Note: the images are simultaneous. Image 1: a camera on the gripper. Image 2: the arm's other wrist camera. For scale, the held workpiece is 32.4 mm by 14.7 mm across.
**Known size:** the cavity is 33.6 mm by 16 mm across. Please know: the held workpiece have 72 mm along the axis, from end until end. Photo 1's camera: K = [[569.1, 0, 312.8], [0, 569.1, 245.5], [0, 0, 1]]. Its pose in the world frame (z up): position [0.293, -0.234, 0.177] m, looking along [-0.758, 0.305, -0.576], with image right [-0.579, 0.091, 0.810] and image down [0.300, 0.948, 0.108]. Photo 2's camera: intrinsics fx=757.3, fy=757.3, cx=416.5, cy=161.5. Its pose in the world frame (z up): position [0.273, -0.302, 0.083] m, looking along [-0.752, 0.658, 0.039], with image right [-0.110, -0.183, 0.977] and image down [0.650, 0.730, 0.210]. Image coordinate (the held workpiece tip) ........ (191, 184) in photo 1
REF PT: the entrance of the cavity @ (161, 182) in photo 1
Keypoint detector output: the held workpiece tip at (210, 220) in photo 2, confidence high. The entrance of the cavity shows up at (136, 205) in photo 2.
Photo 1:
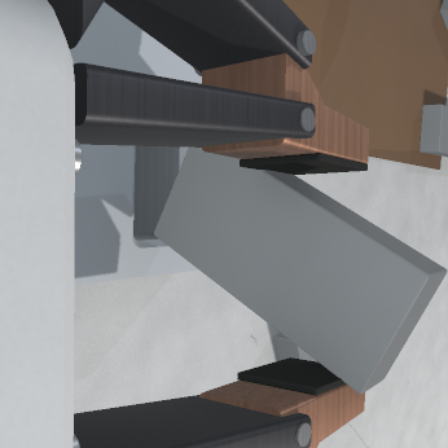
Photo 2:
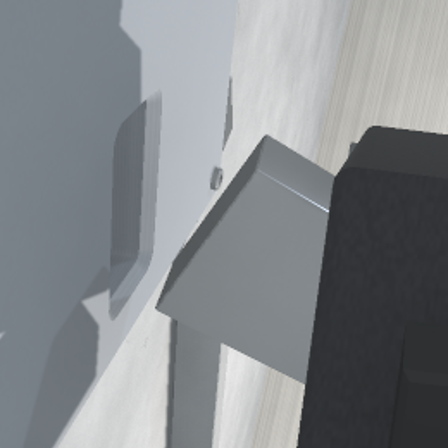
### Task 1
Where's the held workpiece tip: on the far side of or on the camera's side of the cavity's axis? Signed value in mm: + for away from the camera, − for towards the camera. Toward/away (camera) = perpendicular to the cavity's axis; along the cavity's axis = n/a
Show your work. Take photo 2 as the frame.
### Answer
Photo 2: leading end at (210, 220), cavity at (136, 205)
Photo 1: leading end at (191, 184), cavity at (161, 182)
Let g be the gap along the axis, d the offset away from photo 2's camera, and s the offset downward in photo 2
s ≈ -0.1 mm
In photo 2 it looks 12.1 mm out along the axis: 0.96 g + 0.29 d = 12.1
In photo 1 it looks -0.1 mm across the axis (down is positive): 0.55 d + 0.84 s = -0.1
Solving: g = 12.6 mm, d = 0.0 mm
Answer: 0.0
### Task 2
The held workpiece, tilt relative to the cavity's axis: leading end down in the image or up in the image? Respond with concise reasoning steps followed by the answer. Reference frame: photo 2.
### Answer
Leading end at (210, 220)
20 mm back along its center line: (310, 276)
If it were straight, that would be at (326, 245)
The difference has a component of 34.4 px down in the image
At about 5.84 px/mm, that's 34.4 / 5.84 = 5.9 mm
Its back end leans asin(5.9 / 20) = 17° that way, so its leading end points up in the image
Answer: up
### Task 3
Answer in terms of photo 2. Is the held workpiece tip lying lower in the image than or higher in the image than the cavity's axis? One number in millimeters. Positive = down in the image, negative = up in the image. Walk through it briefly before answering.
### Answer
Leading end at (210, 220), cavity at (136, 205)
Gap along the axis ≈ 12.6 mm
Pushed straight in, it lands at (136, 205)
Its miss has a component of 0.3 px up in the image
Scale that way ≈ 6.01 px/mm
Offset = 0.3 / 6.01 = 0.0 mm
Answer: 0.0
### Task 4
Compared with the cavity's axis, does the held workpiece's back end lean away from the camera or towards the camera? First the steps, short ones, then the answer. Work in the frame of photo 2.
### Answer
If it were straight, the held workpiece would be seen about 78° from end-on
It's seen about 98° from end-on
Its back end leans 98 - 78 = 20° away from the camera, so its leading end points towards the camera
Answer: away
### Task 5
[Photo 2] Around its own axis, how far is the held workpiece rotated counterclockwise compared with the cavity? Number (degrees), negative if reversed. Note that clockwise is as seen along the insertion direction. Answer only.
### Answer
-3
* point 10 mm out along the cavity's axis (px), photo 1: (185, 184)
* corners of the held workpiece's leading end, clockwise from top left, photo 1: (195, 127), (230, 134), (188, 233), (151, 235)
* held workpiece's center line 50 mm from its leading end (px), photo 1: (331, 280)
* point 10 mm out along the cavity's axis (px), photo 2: (194, 217)
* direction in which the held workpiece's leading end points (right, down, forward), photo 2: [-0.80, -0.51, -0.31]
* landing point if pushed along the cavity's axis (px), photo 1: (161, 182)
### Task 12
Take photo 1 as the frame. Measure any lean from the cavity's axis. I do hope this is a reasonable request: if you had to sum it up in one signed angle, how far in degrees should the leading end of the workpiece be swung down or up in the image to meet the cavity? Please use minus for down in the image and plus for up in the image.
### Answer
-25°
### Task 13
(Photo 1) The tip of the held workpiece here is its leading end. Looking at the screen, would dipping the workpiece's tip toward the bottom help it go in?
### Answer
Yes
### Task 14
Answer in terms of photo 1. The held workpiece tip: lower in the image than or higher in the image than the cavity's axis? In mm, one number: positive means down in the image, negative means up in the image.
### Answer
-0.1
